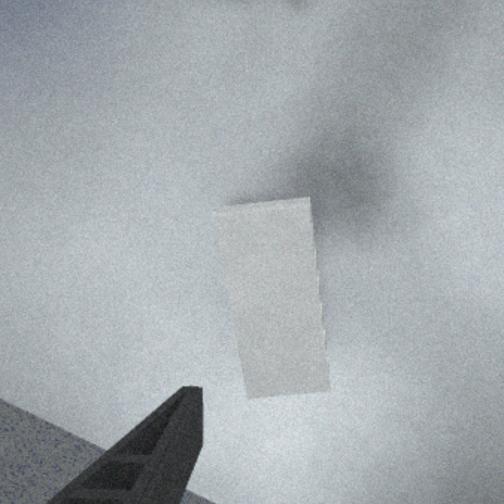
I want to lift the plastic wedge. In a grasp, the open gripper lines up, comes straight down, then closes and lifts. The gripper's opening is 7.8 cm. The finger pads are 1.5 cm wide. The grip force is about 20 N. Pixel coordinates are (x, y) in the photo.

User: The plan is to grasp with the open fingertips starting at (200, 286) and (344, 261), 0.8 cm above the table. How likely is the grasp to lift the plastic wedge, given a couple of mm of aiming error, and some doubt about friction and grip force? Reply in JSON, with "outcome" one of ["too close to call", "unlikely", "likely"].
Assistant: {"outcome": "likely"}
